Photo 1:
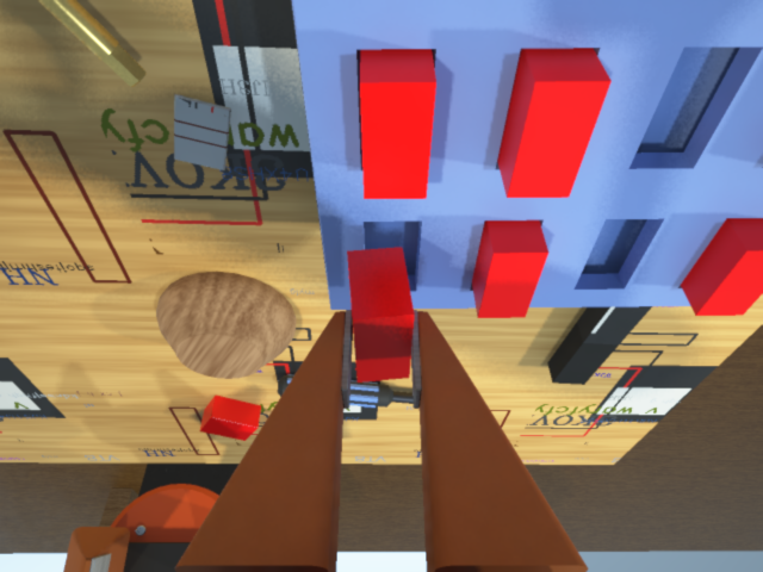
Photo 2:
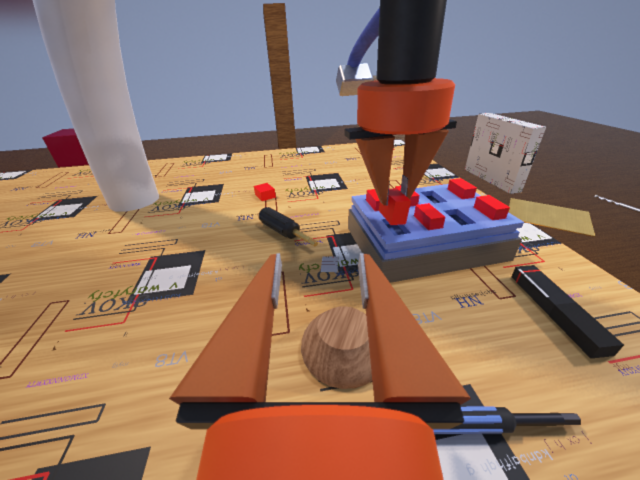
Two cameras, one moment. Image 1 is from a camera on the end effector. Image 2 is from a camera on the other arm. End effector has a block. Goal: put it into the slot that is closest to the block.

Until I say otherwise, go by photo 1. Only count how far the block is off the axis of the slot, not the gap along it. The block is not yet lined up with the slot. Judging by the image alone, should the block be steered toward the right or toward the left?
Toward the right
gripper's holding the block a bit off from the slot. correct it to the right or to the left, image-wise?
to the right
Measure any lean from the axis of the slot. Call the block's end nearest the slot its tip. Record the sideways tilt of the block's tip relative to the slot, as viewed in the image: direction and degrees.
Left, 5°
